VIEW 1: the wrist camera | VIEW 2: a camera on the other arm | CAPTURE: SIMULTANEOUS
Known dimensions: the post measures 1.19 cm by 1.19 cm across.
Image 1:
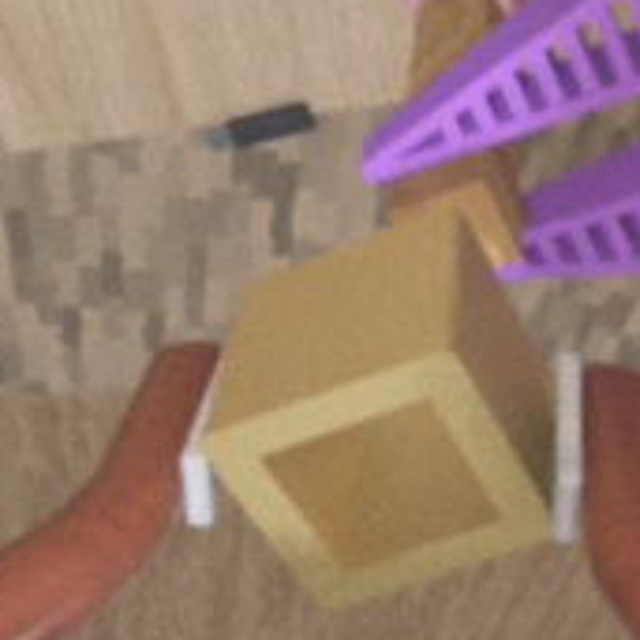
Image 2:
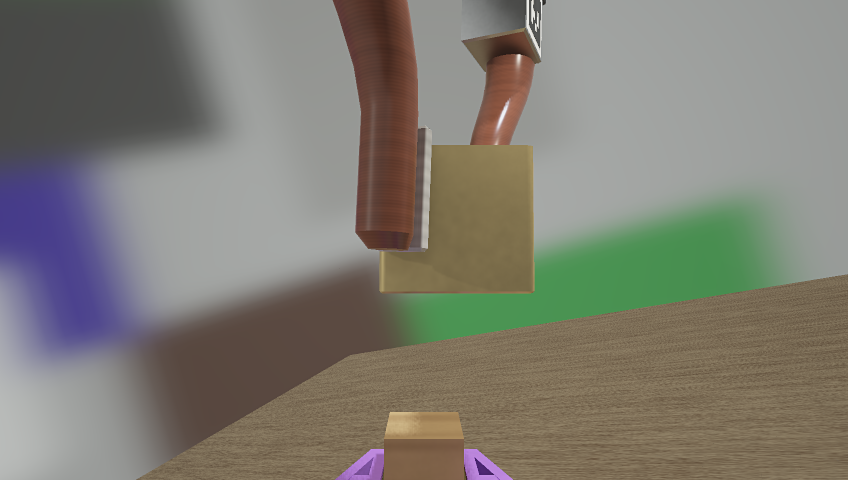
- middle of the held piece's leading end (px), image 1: (402, 329)
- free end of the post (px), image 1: (456, 236)
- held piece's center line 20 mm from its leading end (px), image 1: (386, 473)
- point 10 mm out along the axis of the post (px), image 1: (453, 286)
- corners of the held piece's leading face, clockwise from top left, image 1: (241, 282), (459, 201), (551, 373), (351, 444)
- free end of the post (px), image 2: (423, 424)
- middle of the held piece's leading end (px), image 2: (451, 288)
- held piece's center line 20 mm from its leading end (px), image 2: (451, 172)
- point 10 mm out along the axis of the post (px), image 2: (423, 362)
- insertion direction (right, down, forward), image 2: [0.00, 1.00, -0.04]
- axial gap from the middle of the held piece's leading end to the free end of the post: 21.7 mm
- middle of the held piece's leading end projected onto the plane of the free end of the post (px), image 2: (452, 417)
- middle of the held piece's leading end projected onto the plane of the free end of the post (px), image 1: (414, 214)
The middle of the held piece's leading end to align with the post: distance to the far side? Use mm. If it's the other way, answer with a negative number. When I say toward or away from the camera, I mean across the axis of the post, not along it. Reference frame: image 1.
2.7
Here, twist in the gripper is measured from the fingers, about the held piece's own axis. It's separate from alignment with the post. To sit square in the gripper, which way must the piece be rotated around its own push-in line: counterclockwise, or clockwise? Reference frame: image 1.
It must be rotated clockwise, by 26 degrees.
